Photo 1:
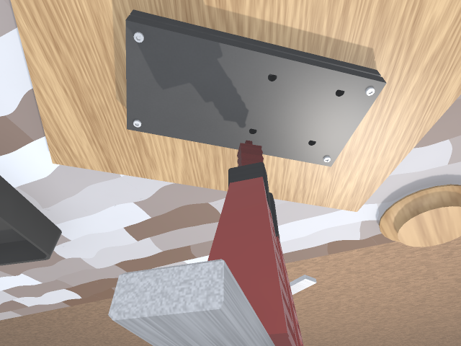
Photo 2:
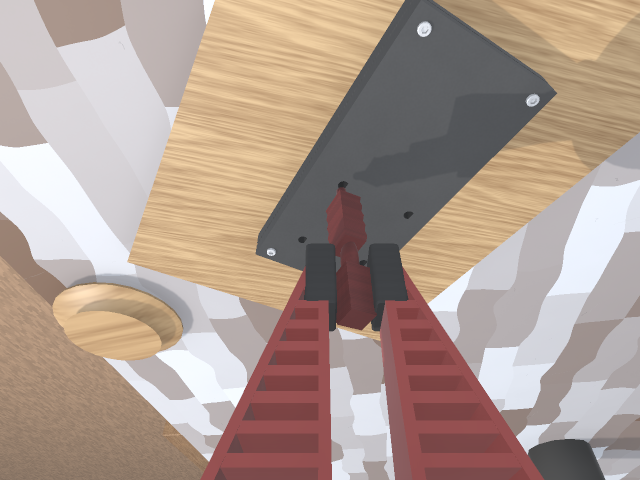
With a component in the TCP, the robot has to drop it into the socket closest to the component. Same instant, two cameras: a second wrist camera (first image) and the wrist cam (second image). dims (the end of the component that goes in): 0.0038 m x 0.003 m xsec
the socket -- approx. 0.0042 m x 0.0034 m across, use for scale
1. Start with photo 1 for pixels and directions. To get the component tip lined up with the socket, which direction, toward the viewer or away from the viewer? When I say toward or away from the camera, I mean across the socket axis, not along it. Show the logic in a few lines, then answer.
Photo 1: leading end at (248, 142), socket at (252, 131)
Photo 2: leading end at (341, 191), socket at (343, 185)
Let g be the gap along the axis, d the offset away from photo 1's camera, and s the offset to the right in photo 1
s ≈ -2.7 mm
In photo 1 it looks 5.6 mm out along the axis: 0.61 g + 0.79 d + 0.01 s = 5.6
In photo 2 it looks 2.0 mm out along the axis: 0.61 g - 0.21 d + 0.76 s = 2.0
Solving: g = 7.2 mm, d = 1.6 mm
=> Toward
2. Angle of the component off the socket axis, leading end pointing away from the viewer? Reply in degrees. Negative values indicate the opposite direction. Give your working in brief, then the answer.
If it were straight, the component would be seen about 39° from end-on
It's seen about 37° from end-on
Its rear end leans 39 - 37 = 2° toward the viewer, so its leading end points away from the viewer
=> 2
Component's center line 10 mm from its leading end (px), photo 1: (249, 154)
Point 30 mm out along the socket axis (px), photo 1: (256, 170)
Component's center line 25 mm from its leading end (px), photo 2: (347, 239)
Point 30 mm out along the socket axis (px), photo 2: (346, 239)
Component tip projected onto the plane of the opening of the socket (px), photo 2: (340, 179)
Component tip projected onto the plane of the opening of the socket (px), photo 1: (248, 133)
